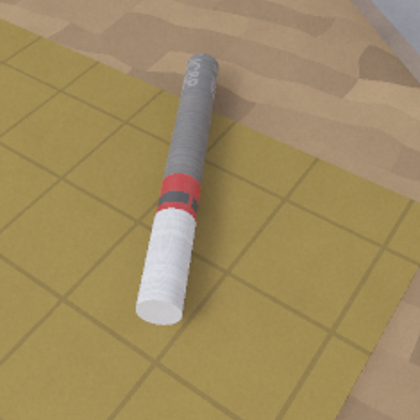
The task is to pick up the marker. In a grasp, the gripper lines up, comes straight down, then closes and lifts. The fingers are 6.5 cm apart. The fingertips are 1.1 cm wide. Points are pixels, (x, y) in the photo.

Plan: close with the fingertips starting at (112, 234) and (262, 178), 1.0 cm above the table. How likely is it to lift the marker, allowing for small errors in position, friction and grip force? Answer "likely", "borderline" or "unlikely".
borderline
